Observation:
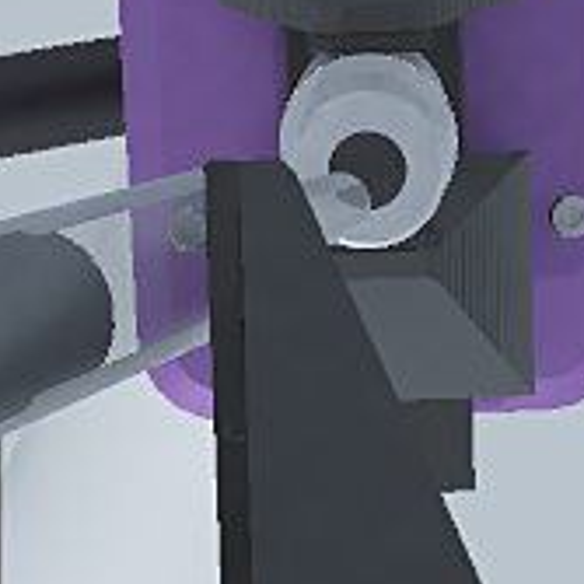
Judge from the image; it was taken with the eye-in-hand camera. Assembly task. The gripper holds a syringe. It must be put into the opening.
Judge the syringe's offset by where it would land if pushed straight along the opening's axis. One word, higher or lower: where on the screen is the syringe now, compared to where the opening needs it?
lower
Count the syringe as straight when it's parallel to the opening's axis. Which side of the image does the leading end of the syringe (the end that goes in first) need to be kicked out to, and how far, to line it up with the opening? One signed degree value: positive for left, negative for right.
16°
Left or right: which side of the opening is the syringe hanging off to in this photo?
left
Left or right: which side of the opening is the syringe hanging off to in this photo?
left
